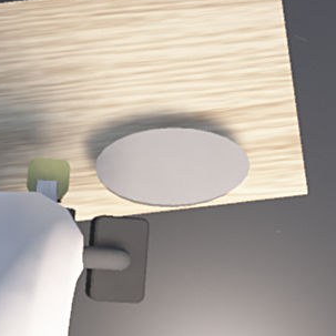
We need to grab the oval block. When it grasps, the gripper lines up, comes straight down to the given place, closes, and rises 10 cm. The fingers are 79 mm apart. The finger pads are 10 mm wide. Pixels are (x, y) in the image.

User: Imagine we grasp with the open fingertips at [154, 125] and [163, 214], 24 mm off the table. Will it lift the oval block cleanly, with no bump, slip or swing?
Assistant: Yes
